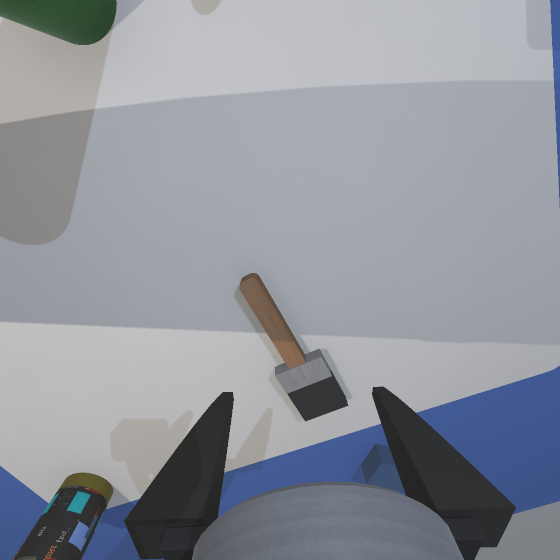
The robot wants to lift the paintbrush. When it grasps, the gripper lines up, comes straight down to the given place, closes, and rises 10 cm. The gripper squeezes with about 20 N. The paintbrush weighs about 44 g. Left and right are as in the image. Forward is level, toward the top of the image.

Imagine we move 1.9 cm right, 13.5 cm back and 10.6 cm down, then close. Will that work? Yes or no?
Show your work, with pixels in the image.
Open fingertips: (273, 414) and (343, 411)
Their height above the table: 0.7 cm
Way in: clear.
The fingers overlap it by 0.5 cm from their tips.
They only catch its edge, so the first finger pushes it aside.
Answer: No
